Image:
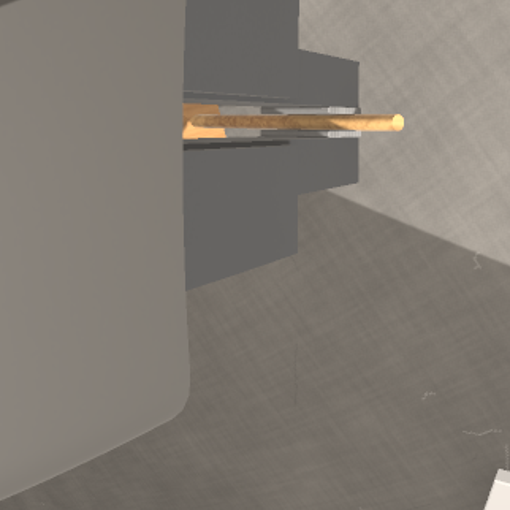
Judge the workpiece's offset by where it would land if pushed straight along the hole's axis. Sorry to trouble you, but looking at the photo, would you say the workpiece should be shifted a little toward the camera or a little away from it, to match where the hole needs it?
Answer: toward
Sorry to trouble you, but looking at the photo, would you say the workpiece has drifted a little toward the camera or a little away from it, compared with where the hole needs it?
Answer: away
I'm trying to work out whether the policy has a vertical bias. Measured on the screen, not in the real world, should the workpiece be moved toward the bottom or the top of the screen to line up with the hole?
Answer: Top
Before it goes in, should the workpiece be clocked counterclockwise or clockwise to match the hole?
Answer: counterclockwise
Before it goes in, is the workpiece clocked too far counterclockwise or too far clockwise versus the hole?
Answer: clockwise
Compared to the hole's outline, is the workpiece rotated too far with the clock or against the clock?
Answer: with
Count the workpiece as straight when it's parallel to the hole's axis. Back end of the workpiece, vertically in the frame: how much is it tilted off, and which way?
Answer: 12°, down
